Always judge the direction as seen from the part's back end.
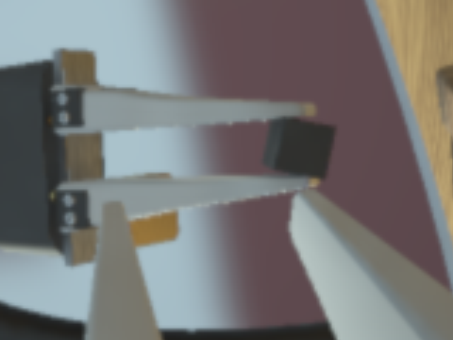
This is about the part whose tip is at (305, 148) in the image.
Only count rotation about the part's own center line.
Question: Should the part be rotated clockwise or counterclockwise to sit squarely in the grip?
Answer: Clockwise
